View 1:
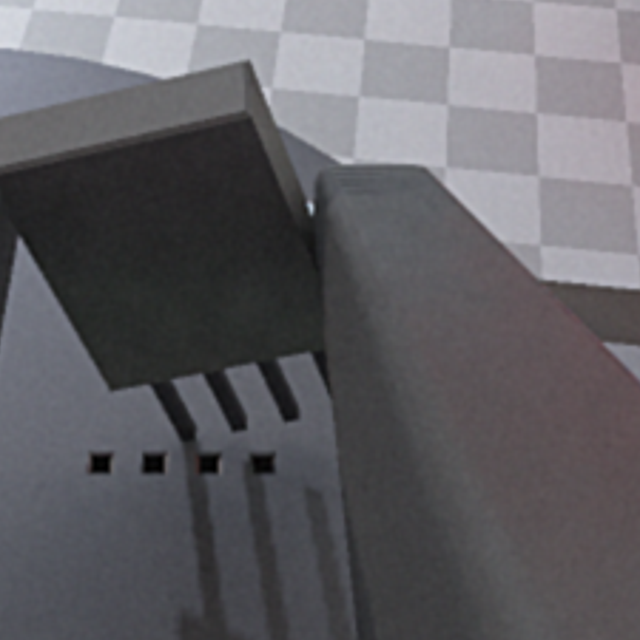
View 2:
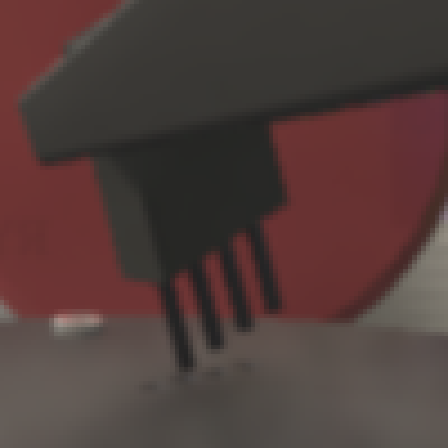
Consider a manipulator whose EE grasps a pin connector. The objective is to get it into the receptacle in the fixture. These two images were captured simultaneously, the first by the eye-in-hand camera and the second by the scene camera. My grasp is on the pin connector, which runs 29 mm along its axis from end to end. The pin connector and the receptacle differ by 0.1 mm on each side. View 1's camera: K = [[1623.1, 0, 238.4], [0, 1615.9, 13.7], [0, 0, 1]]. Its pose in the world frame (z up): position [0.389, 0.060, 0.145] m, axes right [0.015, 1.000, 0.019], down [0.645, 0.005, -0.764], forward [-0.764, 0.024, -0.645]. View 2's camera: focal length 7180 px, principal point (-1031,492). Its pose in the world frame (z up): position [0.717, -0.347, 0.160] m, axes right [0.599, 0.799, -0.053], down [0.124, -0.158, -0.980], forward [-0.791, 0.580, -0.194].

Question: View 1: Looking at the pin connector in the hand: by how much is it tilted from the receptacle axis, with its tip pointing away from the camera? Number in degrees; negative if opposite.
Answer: +1
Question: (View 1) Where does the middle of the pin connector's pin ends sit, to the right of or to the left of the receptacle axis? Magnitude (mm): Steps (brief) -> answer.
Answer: Tip at (266,419), receptacle at (181,463)
Gap along the axis ≈ 1.9 mm
Pushed straight in, it lands at (265,437)
Its miss has a component of 82.6 px to the right
Scale that way ≈ 15.28 px/mm
Offset = 82.6 / 15.28 = 5.4 mm
=> Right, 5.4 mm
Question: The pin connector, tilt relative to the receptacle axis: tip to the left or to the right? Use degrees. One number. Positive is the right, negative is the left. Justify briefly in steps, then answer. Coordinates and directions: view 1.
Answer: Tip at (266,419)
20 mm back along its center line: (169,222)
If it were straight, that would be at (276,210)
The difference has a component of 106.7 px to the left
At about 17.43 px/mm, that's 106.7 / 17.43 = 6.1 mm
Its top leans asin(6.1 / 20) = 18° that way, so its tip points to the right
=> +18
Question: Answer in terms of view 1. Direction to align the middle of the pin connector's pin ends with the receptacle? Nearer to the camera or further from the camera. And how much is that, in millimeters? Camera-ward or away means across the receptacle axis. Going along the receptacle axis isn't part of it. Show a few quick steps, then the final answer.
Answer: View 1: tip at (266,419), receptacle at (181,463)
View 2: tip at (231,339), receptacle at (202,375)
Let g be the gap along the axis, d the offset away from view 1's camera, and s the offset to the right in view 1
s ≈ 5.4 mm
In view 1 it looks 2.6 mm out along the axis: 0.56 g + 0.83 d - 0.04 s = 2.6
In view 2 it looks 2.9 mm out along the axis: 0.98 g + 0.13 d + 0.13 s = 2.9
Solving: g = 2.0 mm, d = 2.1 mm
=> Nearer, 2.1 mm
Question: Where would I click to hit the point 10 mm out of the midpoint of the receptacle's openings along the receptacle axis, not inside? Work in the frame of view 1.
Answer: (181,367)
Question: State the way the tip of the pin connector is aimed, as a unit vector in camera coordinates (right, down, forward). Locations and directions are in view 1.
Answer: [0.29, 0.73, 0.62]
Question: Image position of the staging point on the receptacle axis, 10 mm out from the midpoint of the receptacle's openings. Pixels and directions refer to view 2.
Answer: (199,250)
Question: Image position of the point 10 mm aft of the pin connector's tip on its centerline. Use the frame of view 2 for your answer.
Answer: (202,225)
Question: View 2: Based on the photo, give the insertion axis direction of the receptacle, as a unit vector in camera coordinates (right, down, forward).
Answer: [0.05, 0.98, 0.19]
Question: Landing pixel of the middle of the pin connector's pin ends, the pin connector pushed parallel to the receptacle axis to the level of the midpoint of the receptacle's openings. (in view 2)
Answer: (232,362)
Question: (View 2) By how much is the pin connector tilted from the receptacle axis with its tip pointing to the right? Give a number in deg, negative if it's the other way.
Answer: +12
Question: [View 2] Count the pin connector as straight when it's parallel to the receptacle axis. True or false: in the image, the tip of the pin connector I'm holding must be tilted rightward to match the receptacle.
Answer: False
